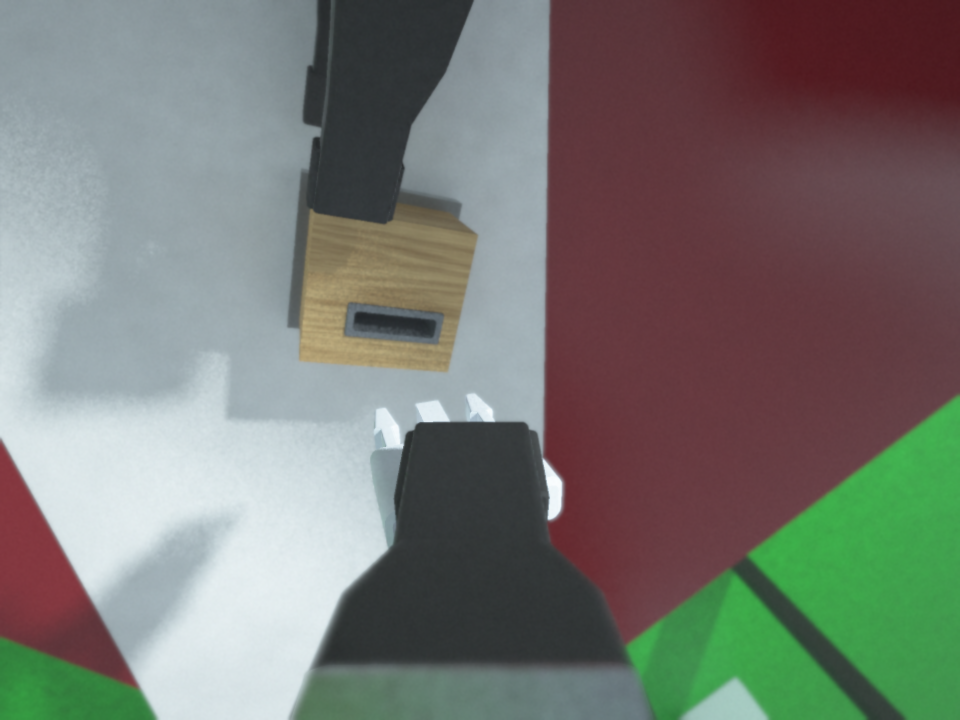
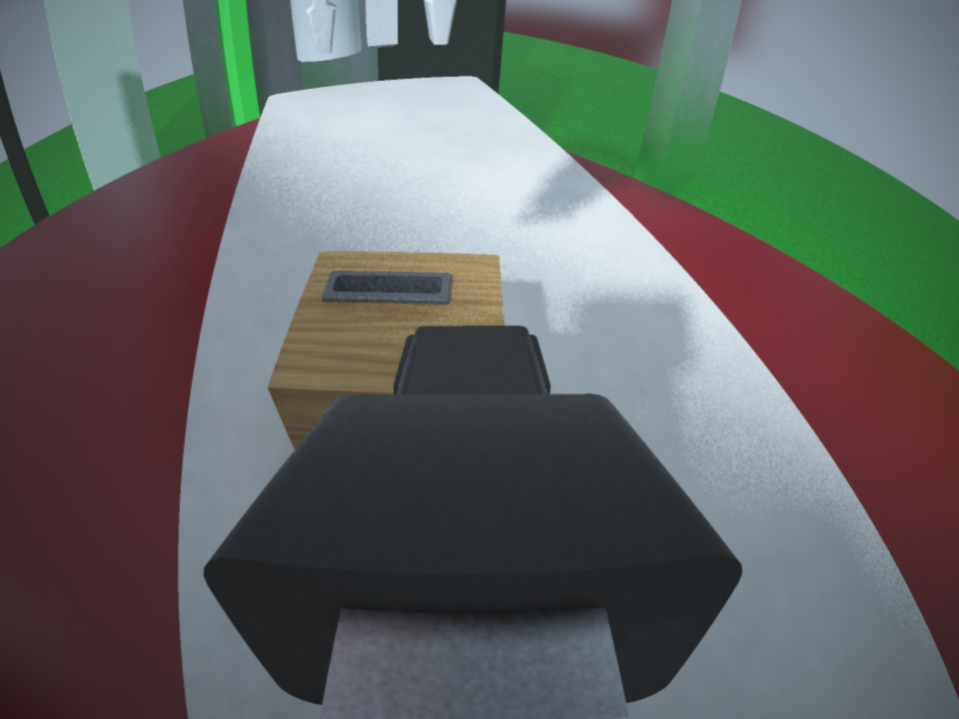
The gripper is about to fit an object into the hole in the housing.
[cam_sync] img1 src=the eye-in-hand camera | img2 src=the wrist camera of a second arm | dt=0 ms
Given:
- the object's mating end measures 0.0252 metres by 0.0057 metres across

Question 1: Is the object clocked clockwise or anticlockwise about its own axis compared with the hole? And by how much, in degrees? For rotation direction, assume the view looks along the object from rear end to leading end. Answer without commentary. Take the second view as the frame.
13 degrees anticlockwise

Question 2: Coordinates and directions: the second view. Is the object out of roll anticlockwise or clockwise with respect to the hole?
Anticlockwise

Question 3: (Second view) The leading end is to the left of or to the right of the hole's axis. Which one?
Right

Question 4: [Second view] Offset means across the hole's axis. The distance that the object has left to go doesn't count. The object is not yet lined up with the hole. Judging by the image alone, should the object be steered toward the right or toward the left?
Toward the left

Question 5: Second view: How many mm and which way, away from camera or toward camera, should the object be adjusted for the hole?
1.5 mm away from the camera.

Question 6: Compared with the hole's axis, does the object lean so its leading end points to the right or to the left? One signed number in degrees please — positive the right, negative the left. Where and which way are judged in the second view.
1

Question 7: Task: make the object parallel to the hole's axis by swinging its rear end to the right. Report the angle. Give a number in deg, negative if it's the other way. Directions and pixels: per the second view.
1

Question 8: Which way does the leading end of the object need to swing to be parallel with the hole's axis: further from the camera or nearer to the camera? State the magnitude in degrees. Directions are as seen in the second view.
5 degrees nearer

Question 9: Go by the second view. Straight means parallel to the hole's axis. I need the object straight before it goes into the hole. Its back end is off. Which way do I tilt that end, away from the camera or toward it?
Away from the camera.
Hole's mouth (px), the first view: (395, 325)
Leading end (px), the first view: (427, 412)
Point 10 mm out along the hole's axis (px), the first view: (400, 337)
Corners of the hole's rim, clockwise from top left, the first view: (354, 310), (437, 320), (433, 338), (352, 330)
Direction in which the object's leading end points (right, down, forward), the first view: [-0.31, -0.35, 0.88]
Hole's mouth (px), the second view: (387, 283)
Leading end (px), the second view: (382, 44)
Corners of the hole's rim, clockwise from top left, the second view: (337, 275), (442, 276), (440, 293), (331, 291)
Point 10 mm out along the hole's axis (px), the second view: (384, 248)
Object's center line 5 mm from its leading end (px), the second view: (381, 18)
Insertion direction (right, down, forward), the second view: [-0.06, 0.68, 0.73]
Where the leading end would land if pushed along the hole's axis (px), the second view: (393, 287)
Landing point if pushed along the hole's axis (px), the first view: (390, 321)

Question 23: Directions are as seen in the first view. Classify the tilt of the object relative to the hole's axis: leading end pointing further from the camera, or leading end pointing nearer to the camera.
Further

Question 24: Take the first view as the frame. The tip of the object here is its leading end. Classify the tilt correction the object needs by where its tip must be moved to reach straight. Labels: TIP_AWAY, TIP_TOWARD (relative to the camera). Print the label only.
TIP_TOWARD
